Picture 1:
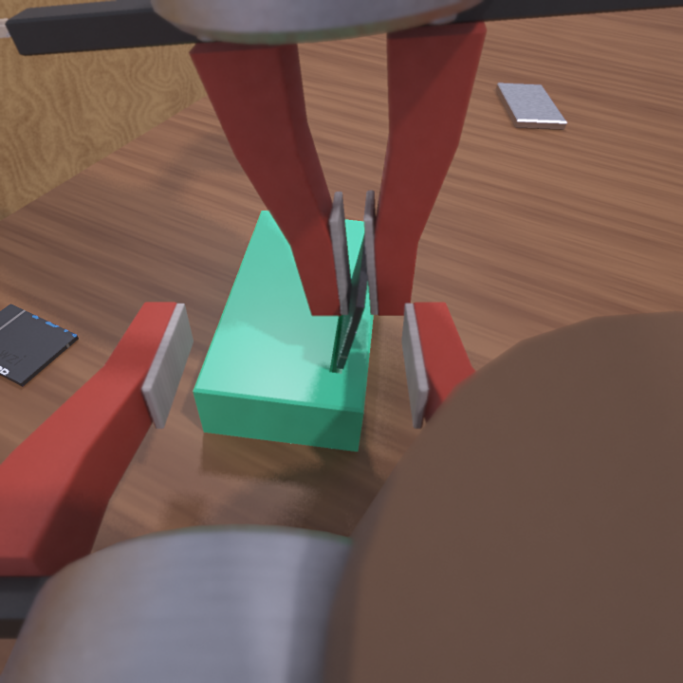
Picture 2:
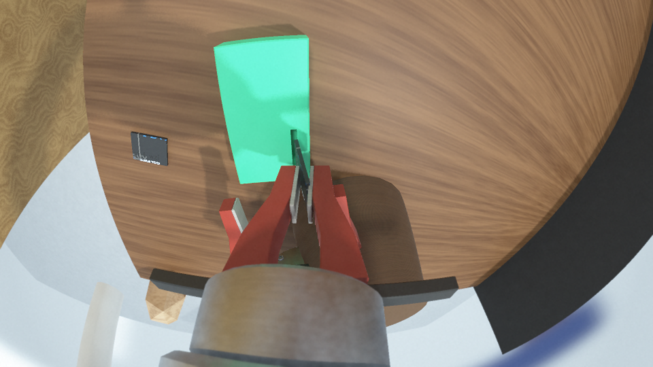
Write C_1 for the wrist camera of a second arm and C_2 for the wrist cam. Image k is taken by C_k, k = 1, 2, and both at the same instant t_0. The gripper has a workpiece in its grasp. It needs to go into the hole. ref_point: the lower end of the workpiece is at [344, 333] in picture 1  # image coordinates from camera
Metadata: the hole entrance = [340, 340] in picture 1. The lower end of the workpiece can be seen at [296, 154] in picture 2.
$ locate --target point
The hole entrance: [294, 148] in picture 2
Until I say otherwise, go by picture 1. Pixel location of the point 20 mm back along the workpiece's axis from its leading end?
[356, 294]

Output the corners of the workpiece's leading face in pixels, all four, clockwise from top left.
[345, 300], [351, 301], [343, 369], [336, 368]

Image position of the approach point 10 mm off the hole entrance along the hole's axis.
[342, 317]

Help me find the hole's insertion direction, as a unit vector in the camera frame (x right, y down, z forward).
[-0.05, 0.67, 0.74]

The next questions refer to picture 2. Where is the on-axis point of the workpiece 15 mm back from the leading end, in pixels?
[301, 173]

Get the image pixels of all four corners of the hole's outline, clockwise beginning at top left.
[290, 129], [296, 129], [298, 165], [292, 165]

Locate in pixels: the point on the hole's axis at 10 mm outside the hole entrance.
[295, 157]

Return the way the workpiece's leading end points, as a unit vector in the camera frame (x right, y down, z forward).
[-0.26, -0.76, 0.60]

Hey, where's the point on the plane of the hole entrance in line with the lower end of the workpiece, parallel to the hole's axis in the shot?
[296, 150]

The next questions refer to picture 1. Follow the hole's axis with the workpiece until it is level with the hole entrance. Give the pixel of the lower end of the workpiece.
[343, 344]

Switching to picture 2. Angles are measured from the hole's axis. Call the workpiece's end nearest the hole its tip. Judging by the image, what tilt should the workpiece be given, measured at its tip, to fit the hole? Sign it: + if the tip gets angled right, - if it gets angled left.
7°

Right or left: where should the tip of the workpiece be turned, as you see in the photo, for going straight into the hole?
right

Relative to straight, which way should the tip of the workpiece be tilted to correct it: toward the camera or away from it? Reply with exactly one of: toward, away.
away

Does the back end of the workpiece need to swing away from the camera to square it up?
No

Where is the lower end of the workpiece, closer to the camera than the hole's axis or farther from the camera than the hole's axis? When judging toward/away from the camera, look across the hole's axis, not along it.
Farther
